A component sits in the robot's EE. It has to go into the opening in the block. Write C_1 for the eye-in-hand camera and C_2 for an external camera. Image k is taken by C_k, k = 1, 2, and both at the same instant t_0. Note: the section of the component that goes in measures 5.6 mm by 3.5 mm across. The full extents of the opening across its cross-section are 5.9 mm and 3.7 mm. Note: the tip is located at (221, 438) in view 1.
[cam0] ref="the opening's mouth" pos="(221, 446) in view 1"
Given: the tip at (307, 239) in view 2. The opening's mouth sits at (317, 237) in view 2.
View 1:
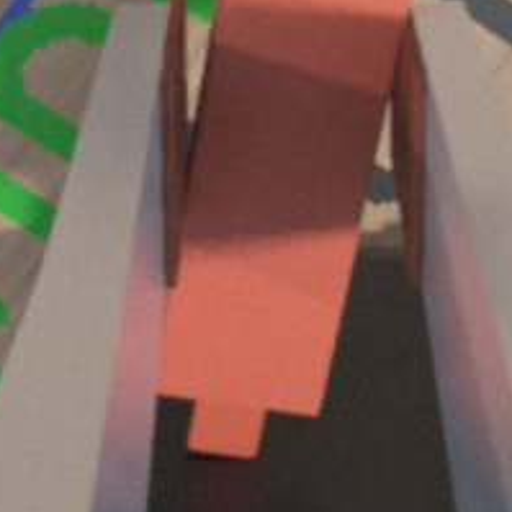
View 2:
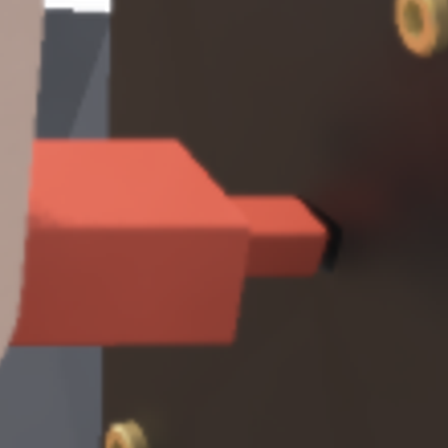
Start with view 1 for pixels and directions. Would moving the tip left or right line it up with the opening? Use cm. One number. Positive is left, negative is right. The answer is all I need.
0.00
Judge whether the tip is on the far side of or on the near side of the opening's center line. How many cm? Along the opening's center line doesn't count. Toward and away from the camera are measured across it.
0.00 cm
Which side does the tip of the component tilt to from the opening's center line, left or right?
Left
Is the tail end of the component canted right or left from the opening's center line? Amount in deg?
8.1° right
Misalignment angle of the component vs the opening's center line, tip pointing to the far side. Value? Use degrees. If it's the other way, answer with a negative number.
7.1
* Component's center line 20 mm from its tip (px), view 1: (263, 233)
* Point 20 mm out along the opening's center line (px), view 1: (227, 221)
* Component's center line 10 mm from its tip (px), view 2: (154, 240)
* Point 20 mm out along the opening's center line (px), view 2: (22, 296)
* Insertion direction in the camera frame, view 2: [0.87, -0.10, 0.48]
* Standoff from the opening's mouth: 0.07 cm
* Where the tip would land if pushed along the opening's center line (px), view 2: (317, 237)
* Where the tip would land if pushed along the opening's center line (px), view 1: (221, 446)
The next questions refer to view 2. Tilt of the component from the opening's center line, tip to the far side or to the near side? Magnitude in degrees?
3.9° to the near side
